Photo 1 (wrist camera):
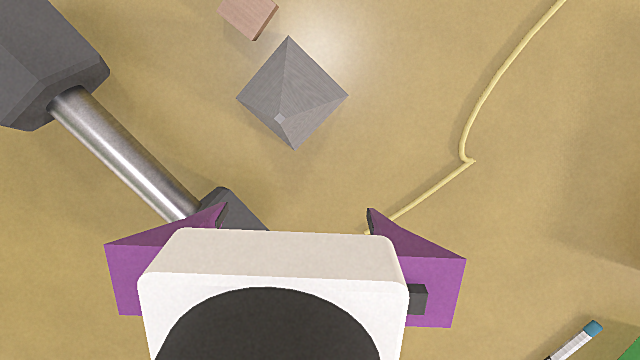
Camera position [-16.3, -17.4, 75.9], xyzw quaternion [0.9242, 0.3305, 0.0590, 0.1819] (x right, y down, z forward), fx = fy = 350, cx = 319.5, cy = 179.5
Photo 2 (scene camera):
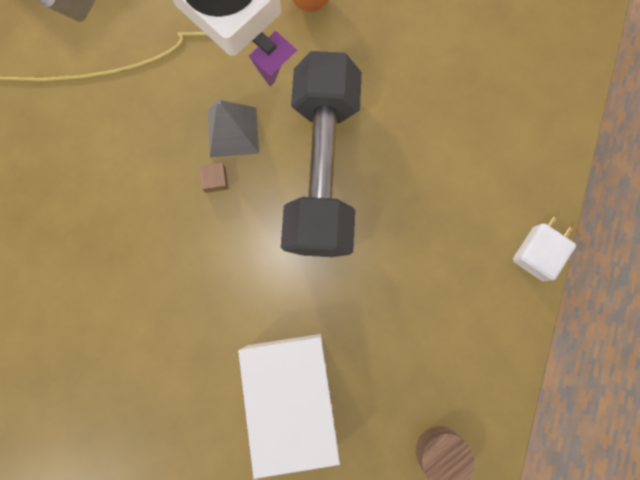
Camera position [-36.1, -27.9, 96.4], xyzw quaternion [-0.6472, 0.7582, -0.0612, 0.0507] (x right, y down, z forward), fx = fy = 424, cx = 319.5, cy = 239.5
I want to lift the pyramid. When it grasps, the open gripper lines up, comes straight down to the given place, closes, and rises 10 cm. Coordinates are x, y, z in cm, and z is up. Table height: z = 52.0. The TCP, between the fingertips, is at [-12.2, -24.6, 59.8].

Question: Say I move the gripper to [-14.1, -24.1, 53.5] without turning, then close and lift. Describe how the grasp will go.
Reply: It slips out as the fingers close.
